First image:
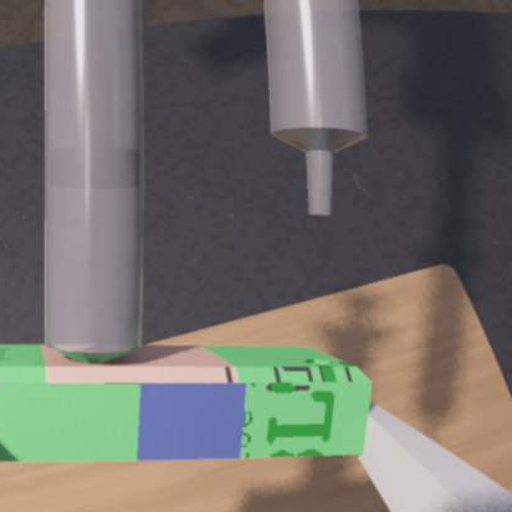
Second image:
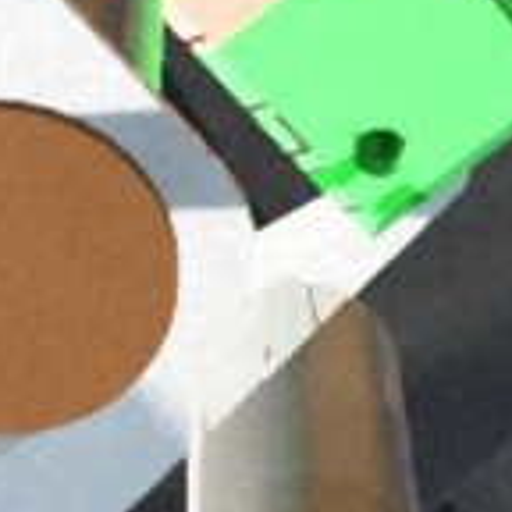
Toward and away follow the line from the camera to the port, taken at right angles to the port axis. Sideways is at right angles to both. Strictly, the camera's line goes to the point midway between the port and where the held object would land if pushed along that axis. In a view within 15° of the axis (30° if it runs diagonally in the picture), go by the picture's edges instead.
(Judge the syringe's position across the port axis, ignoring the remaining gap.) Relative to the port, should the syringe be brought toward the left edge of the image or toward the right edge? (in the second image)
It should be brought toward the right edge.
